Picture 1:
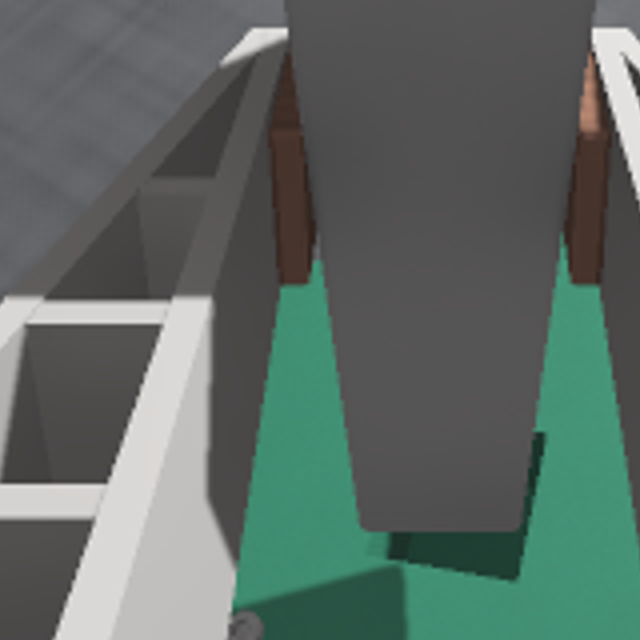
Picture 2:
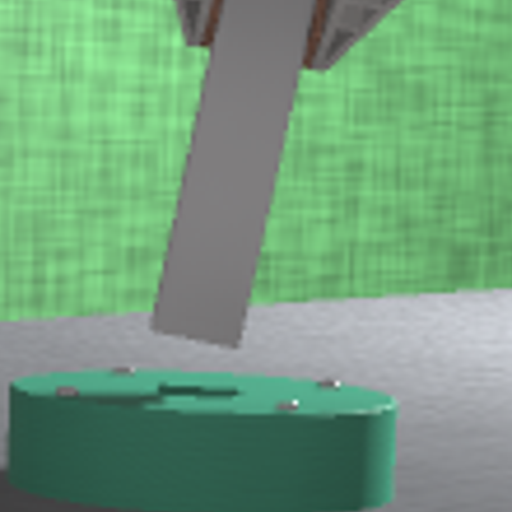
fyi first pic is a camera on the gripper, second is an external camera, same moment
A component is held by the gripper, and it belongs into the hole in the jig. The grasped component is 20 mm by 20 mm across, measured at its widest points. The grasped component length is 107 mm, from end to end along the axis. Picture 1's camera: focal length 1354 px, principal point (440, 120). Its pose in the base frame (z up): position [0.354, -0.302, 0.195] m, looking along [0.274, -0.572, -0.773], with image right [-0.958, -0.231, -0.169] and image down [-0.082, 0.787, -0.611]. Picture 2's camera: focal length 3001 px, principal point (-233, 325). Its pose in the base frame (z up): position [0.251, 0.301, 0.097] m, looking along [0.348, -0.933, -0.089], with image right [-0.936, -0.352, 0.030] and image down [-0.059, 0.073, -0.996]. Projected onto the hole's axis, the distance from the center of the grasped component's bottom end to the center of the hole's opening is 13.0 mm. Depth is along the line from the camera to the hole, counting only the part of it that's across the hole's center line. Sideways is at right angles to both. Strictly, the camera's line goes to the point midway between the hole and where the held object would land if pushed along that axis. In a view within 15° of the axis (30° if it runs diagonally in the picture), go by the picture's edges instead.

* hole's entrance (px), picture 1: (457, 493)
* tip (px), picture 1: (440, 453)
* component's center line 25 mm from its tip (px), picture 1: (440, 367)
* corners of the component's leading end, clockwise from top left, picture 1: (363, 379), (516, 379), (521, 531), (358, 531)
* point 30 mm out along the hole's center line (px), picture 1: (416, 390)
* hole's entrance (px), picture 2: (192, 391)
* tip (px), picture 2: (194, 334)
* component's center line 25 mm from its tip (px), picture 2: (218, 226)
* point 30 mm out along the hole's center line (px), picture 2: (198, 259)
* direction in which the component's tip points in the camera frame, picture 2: [-0.19, 0.97, 0.16]
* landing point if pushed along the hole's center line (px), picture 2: (192, 391)
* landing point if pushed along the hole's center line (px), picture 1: (456, 494)
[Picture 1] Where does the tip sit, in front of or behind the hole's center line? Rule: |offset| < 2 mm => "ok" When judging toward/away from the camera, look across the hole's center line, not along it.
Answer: ok
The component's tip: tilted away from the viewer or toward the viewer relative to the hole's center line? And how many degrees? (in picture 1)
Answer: 6.1 degrees away
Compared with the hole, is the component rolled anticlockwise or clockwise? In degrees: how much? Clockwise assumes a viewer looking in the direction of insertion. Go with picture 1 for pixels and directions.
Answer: 13.3 degrees anticlockwise
